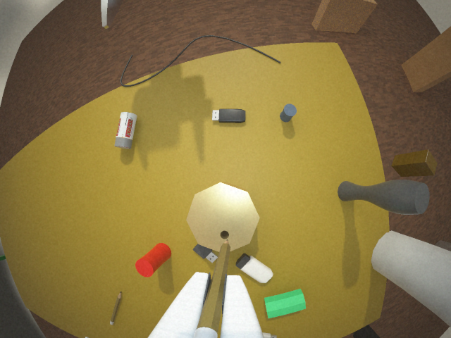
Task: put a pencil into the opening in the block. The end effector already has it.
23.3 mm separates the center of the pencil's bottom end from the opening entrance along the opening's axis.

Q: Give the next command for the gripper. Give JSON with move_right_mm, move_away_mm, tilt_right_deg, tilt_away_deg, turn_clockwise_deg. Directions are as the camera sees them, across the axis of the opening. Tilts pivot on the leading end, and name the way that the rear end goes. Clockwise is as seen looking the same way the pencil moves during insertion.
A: {"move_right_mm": -3.5, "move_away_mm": 3.5, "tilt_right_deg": 0, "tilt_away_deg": 0, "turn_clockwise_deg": 0}
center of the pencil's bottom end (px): (227, 239)
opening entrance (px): (224, 234)
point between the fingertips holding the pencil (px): (218, 282)
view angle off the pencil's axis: 20 deg
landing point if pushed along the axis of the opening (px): (228, 232)
